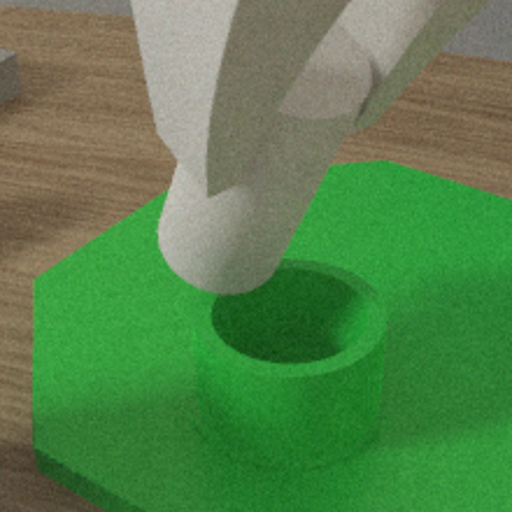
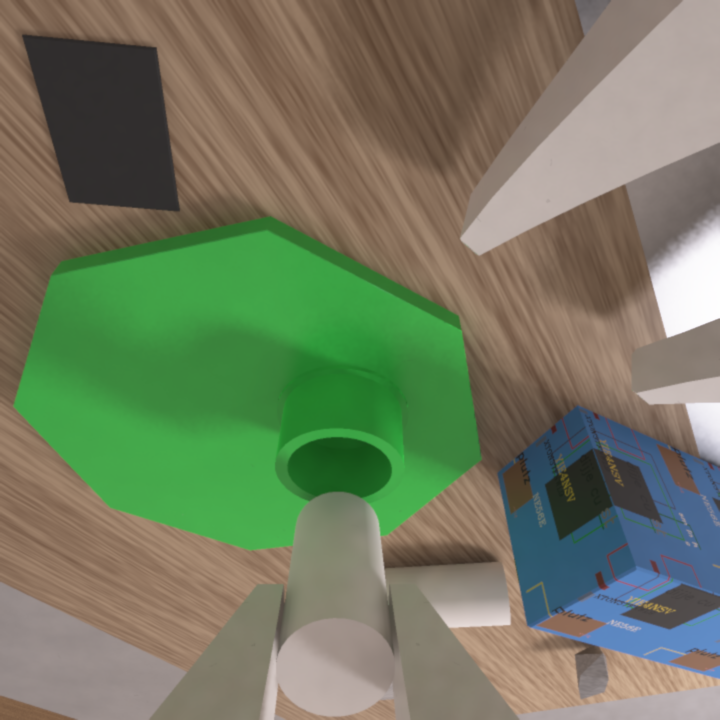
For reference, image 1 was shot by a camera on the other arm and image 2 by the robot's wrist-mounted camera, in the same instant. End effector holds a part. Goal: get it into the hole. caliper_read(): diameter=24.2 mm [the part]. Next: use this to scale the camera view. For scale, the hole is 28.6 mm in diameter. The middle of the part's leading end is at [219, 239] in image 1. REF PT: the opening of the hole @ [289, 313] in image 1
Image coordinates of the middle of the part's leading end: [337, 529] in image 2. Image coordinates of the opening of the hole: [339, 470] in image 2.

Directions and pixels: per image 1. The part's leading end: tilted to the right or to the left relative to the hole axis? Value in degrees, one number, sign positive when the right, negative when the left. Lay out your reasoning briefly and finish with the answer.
Leading end at [219, 239]
30 mm back along its center line: [260, 141]
If it were straight, that would be at [214, 96]
The difference has a component of 46.2 px to the right
At about 5.84 px/mm, that's 46.2 / 5.84 = 7.9 mm
Its back end leans asin(7.9 / 30) = 15° that way, so its leading end points to the left
Answer: -15

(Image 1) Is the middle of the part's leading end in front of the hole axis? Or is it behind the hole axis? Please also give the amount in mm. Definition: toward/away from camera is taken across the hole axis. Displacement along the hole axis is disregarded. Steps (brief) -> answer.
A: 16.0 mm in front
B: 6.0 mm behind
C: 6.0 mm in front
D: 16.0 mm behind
Image 1: leading end at [219, 239], hole at [289, 313]
Image 2: leading end at [337, 529], hole at [339, 470]
Let g be the gap along the axis, d the offset away from image 1's camera, and s the offset to the right in image 1
s ≈ -12.7 mm
In image 1 it looks 13.9 mm out along the axis: 0.8 g + 0.6 d + 0.03 s = 13.9
In image 2 it looks 0.3 mm across the axis (right is positive): -0.61 d - 0.79 s = 0.3
Solving: g = 5.9 mm, d = 16.0 mm
Answer: D

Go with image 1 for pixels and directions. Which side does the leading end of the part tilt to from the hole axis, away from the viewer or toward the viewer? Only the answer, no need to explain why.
Away

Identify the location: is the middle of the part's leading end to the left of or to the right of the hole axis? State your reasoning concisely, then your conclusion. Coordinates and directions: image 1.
Leading end at [219, 239], hole at [289, 313]
Gap along the axis ≈ 5.7 mm
Pushed straight in, it lands at [220, 264]
Its miss has a component of 68.0 px to the left
Scale that way ≈ 5.33 px/mm
Offset = 68.0 / 5.33 = 12.8 mm
Answer: Left
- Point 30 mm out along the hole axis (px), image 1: [290, 167]
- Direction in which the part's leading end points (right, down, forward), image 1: [-0.27, 0.52, 0.81]
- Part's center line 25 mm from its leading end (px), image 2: [336, 585]
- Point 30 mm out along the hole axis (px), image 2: [333, 576]
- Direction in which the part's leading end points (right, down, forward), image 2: [-0.03, -0.26, 0.97]
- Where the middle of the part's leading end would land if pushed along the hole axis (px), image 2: [338, 512]

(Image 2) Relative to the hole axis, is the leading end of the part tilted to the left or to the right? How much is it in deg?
1° left

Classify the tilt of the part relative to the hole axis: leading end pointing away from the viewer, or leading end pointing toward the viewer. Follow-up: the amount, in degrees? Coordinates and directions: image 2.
27° away
